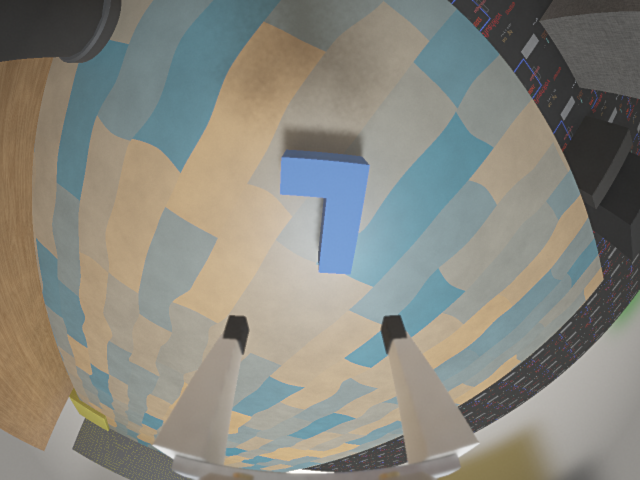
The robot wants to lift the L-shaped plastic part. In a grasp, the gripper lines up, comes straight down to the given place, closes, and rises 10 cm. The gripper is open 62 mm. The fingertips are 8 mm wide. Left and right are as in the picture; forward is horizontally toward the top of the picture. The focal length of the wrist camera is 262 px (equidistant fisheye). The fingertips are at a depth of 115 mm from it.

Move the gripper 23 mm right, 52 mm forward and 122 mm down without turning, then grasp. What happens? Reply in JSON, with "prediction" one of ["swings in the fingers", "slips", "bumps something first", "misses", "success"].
{"prediction": "bumps something first"}

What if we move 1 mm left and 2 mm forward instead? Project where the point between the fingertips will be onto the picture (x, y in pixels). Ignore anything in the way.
[313, 322]

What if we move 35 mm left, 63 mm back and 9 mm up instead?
[260, 399]

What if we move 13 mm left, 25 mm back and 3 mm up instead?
[290, 360]

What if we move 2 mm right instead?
[319, 324]

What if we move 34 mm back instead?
[315, 364]

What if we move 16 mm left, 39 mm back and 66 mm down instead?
[294, 294]

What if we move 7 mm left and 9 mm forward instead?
[299, 311]
